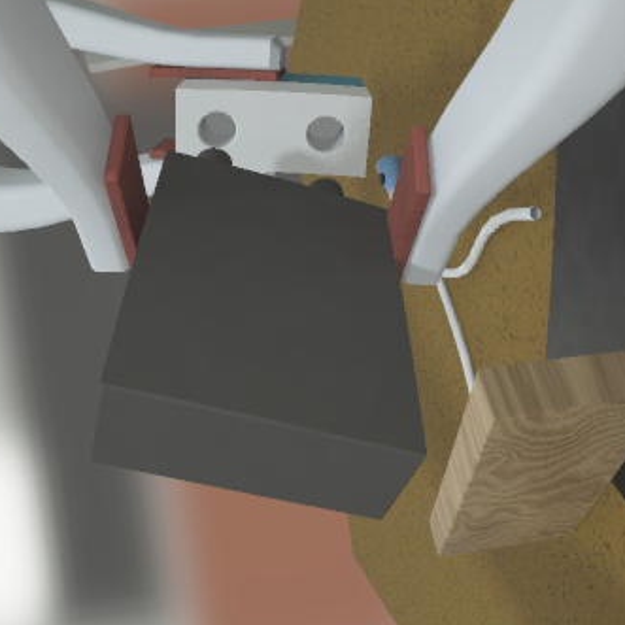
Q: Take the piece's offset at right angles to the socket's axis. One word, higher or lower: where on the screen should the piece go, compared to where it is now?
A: higher
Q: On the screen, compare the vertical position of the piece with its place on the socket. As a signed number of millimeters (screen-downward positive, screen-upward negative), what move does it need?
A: -6.4 mm
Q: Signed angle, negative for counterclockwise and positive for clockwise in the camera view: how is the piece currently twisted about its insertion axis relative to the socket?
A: 15°
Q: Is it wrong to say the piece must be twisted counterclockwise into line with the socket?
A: No
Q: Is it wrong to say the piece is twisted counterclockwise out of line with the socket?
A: Yes
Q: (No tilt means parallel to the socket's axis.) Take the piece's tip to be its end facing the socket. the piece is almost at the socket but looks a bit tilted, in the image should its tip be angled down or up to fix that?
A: its tip should be angled down.
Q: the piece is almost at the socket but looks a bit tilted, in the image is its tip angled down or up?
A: its tip is angled up.
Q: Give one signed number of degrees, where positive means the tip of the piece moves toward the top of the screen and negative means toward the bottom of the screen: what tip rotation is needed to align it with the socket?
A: -13
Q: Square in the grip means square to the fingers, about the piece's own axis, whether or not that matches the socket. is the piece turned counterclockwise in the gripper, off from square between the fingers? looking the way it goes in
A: no
